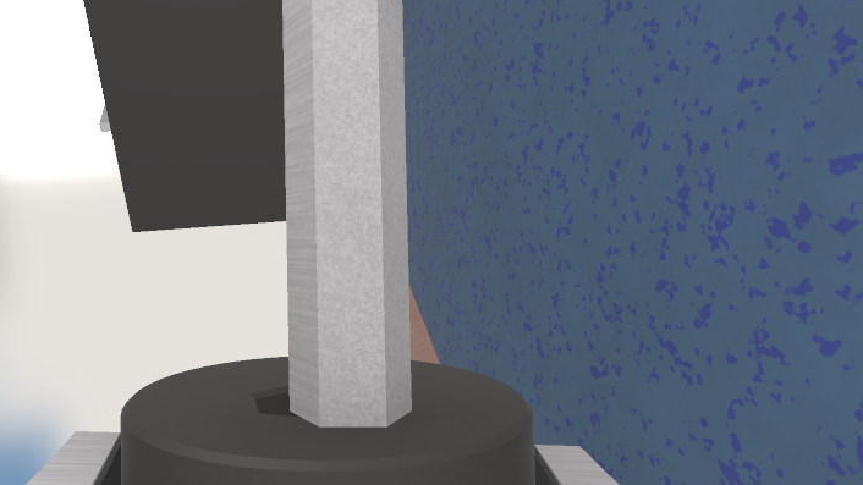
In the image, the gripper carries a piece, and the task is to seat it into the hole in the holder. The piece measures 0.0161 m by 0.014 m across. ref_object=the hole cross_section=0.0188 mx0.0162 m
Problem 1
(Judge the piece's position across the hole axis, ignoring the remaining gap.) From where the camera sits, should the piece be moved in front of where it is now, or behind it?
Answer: behind
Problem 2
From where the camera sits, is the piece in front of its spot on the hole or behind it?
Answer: in front
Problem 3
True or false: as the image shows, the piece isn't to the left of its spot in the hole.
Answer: True
